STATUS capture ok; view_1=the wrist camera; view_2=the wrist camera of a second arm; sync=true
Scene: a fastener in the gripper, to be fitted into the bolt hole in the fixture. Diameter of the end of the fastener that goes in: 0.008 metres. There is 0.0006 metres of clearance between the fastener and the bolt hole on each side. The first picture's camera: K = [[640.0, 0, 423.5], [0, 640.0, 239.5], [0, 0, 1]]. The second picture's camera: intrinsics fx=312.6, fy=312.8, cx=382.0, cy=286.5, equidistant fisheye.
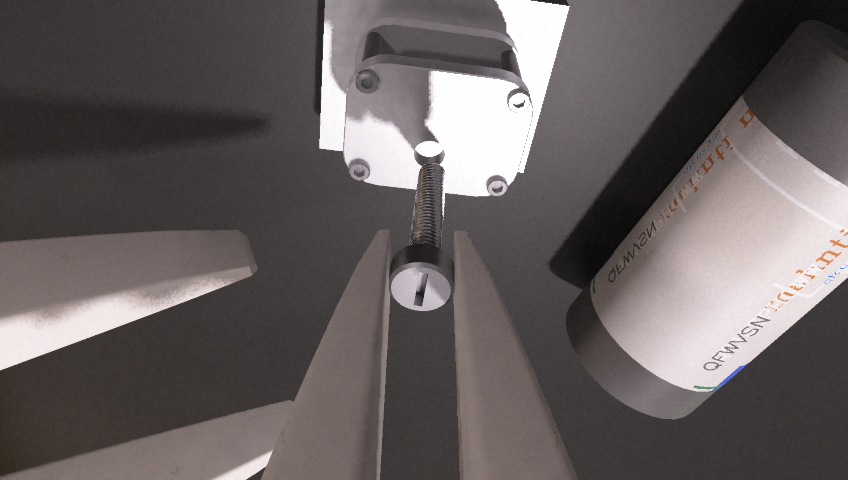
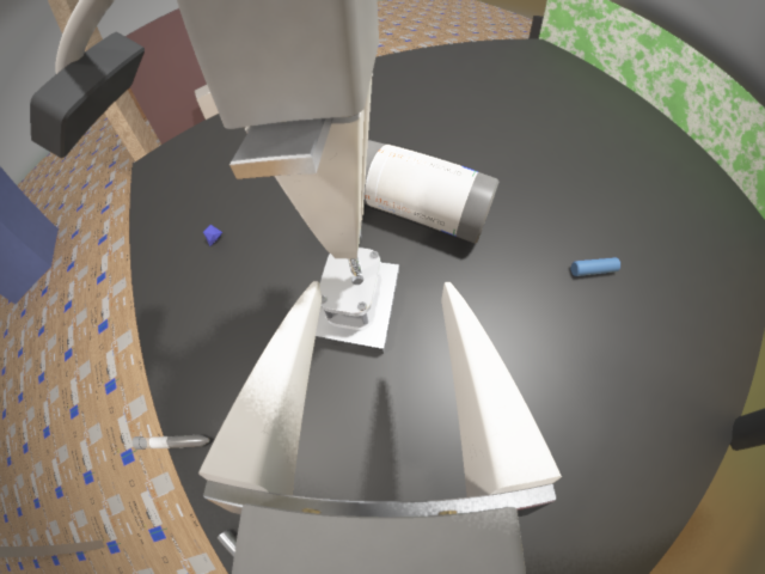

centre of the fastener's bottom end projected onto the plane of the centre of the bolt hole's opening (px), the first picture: [432, 155]
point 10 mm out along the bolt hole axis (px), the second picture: [356, 272]
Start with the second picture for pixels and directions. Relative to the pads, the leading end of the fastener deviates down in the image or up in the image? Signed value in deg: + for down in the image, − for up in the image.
-4
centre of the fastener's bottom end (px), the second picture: [356, 271]
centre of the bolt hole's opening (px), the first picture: [429, 154]
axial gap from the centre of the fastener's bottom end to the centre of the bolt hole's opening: 9.7 mm
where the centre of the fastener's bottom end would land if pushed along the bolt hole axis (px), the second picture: [358, 278]
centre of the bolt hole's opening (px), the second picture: [357, 279]
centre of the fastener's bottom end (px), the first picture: [432, 173]
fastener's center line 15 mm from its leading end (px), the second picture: [354, 260]
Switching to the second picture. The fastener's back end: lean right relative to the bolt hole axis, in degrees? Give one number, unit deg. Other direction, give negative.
-1
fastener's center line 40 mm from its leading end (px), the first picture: [423, 267]
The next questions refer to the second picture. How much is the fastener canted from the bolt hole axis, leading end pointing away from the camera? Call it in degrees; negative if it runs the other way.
3
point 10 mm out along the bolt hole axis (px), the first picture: [429, 173]
